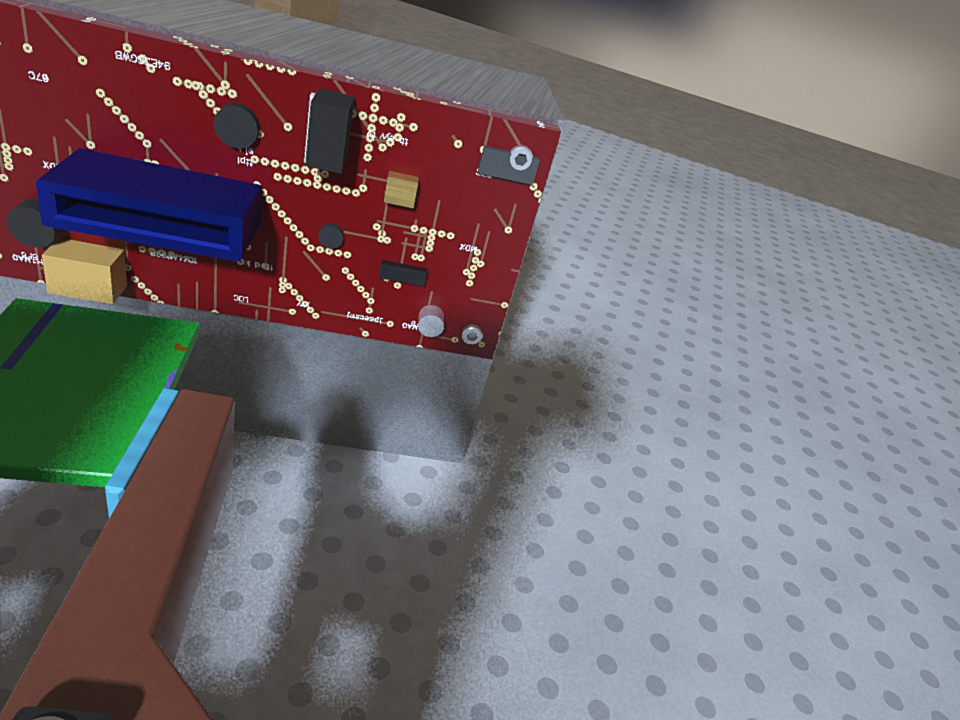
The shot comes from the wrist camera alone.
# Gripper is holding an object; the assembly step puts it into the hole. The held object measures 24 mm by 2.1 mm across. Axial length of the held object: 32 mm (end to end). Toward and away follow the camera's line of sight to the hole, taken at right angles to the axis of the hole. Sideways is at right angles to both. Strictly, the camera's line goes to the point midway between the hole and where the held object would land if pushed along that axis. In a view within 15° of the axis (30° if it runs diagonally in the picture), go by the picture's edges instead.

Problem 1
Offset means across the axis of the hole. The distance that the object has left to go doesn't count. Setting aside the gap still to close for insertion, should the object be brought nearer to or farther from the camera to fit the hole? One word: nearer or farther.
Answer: nearer
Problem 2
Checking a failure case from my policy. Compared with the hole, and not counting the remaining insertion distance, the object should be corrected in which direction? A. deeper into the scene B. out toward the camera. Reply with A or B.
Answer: B
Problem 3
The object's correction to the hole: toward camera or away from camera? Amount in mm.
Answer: Toward camera, 7.2 mm.
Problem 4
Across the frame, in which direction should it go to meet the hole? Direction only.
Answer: left
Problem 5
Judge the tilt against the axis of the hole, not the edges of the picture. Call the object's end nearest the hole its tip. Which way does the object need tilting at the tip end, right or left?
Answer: Right
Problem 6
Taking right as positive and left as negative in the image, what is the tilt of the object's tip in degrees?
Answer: -2°
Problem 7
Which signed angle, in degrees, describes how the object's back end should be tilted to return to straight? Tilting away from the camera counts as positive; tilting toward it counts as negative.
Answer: +3°
